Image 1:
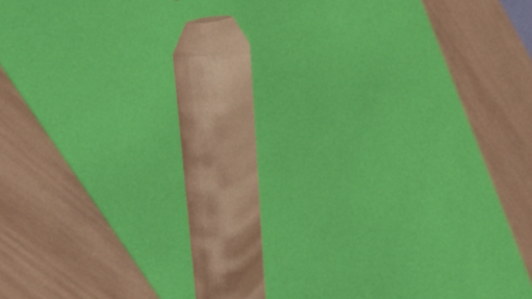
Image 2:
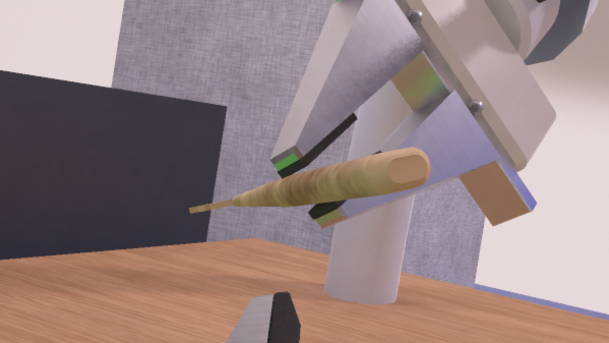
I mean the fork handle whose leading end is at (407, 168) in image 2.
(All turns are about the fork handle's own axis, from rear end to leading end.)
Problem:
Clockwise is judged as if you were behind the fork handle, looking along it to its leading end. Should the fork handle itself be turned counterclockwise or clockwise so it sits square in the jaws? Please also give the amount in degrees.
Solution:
26 deg clockwise
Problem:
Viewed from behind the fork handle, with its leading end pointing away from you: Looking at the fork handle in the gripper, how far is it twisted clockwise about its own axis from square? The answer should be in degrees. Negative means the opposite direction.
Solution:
-26
